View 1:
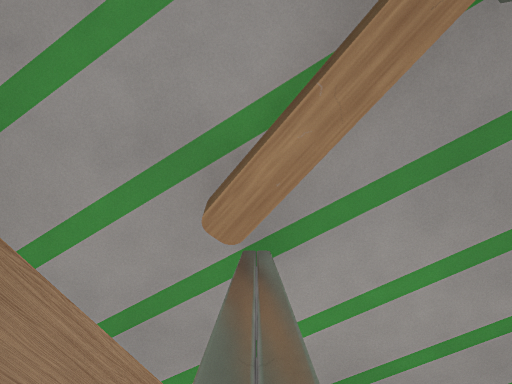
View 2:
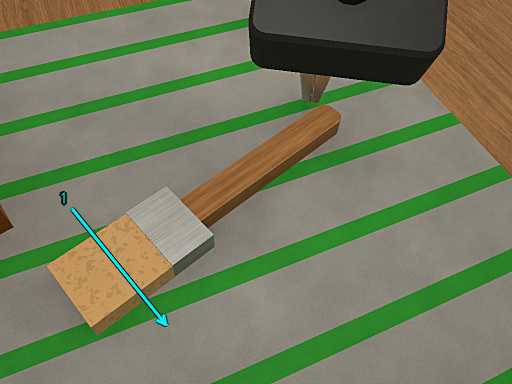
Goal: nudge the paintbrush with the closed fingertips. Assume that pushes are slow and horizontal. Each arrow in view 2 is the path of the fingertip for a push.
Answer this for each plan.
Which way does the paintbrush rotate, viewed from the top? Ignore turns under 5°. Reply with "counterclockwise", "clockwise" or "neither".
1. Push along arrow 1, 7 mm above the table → counterclockwise
